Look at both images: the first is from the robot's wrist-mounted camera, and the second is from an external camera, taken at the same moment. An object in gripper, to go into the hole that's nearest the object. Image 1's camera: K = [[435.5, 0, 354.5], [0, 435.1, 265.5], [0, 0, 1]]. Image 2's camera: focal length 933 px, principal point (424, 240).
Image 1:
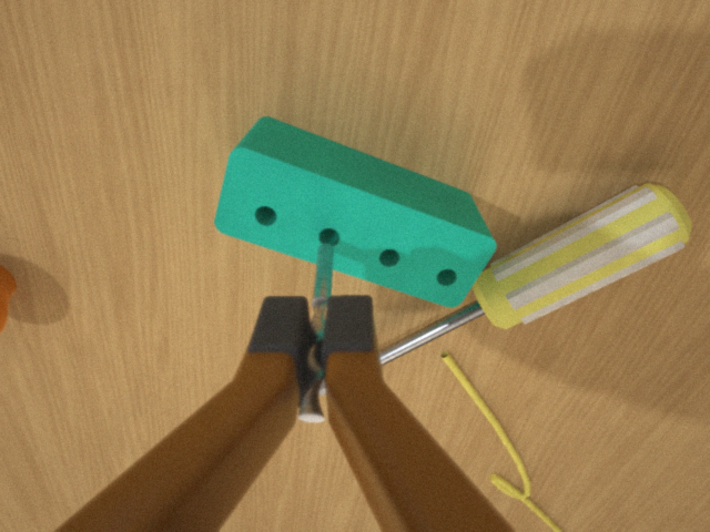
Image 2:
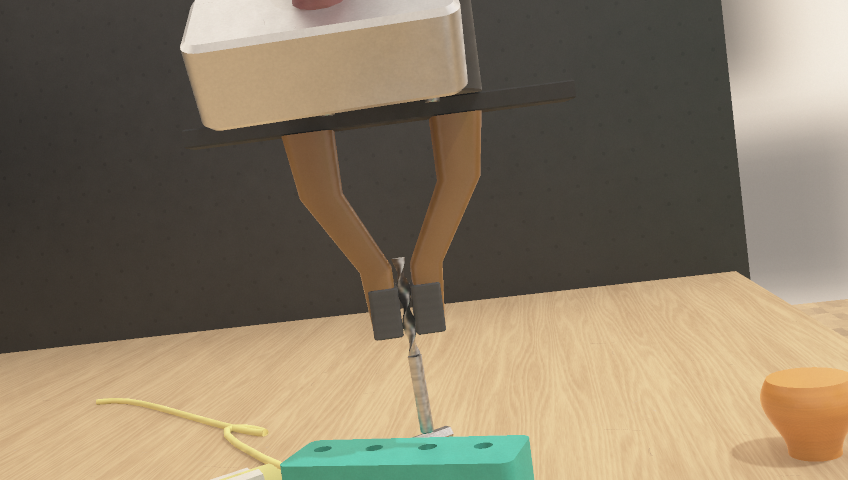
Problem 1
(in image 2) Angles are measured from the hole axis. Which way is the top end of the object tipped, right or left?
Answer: It's tipped left.
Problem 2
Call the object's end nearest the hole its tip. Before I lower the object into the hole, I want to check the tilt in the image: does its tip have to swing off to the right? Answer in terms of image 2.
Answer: No
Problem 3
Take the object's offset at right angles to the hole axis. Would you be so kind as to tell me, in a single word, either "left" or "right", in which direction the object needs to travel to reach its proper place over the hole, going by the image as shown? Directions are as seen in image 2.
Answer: left
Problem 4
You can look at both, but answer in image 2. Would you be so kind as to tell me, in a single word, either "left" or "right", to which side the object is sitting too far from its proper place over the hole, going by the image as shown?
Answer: right
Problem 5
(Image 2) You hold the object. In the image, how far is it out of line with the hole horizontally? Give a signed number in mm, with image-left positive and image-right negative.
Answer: -0.7 mm
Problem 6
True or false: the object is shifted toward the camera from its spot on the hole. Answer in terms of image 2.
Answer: False
